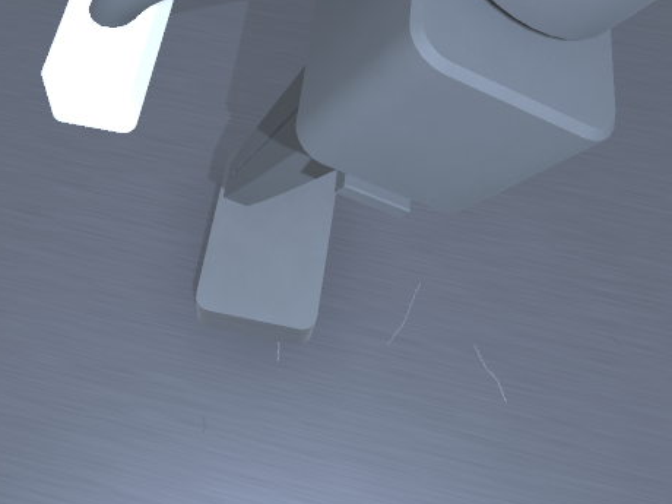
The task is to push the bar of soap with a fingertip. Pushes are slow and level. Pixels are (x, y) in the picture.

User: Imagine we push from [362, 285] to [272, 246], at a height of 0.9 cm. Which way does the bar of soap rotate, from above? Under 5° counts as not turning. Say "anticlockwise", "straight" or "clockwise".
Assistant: straight
